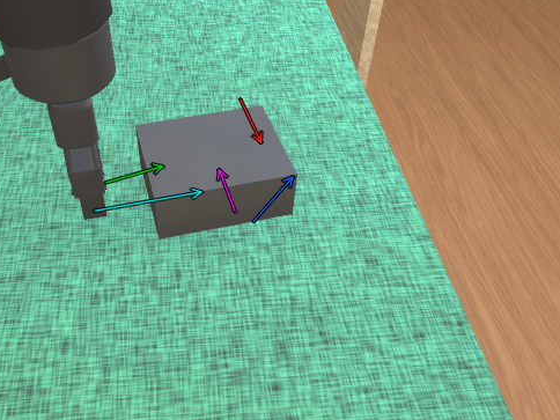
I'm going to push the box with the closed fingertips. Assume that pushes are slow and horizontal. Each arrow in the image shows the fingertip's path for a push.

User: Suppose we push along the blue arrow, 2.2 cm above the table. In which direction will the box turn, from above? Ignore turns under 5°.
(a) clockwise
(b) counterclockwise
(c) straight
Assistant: b
